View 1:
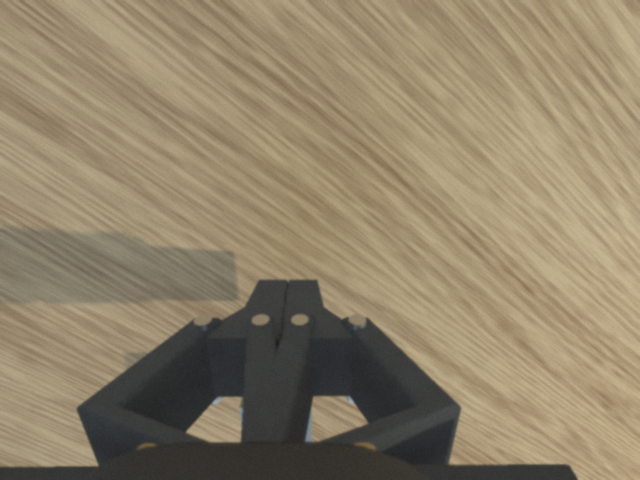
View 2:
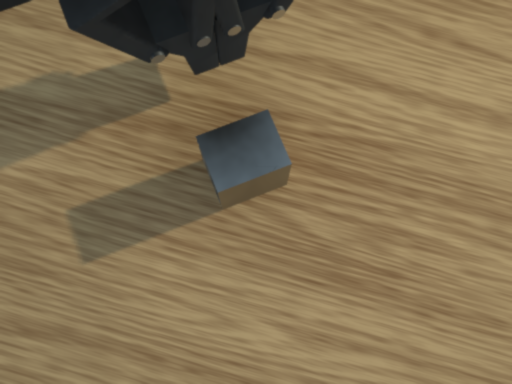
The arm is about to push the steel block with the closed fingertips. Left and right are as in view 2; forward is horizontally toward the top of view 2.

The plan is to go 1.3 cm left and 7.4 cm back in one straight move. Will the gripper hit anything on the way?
Yes.
